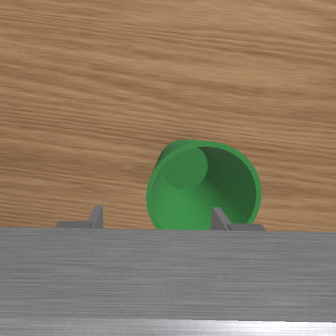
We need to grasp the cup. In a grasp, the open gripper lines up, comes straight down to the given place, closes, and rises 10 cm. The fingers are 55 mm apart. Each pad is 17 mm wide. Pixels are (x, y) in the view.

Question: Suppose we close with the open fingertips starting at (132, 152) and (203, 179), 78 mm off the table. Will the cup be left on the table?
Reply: No.
